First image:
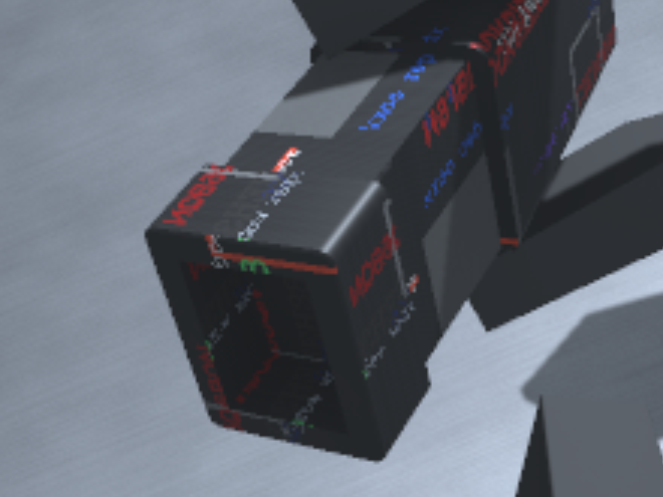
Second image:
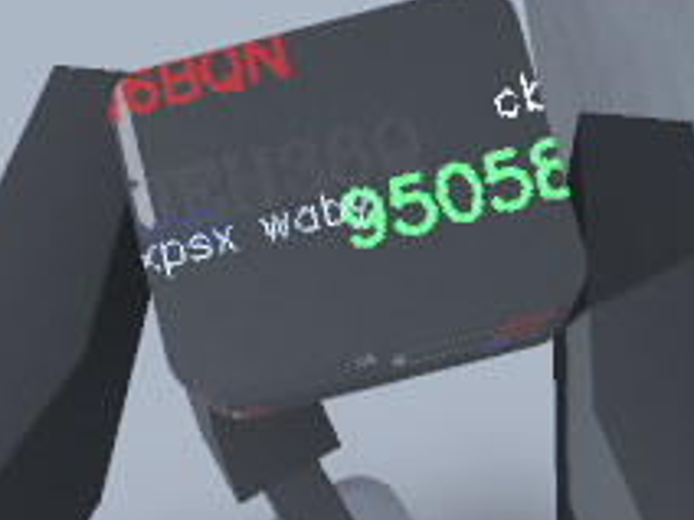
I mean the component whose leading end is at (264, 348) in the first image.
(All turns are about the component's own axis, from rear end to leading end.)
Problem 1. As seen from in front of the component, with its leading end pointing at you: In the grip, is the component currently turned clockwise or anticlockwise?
Clockwise

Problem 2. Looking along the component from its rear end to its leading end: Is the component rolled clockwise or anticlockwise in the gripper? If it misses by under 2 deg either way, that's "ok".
Anticlockwise

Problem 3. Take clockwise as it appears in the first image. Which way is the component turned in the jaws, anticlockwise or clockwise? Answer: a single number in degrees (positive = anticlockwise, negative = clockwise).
-20

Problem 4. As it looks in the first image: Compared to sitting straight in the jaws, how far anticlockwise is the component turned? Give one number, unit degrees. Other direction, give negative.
-20
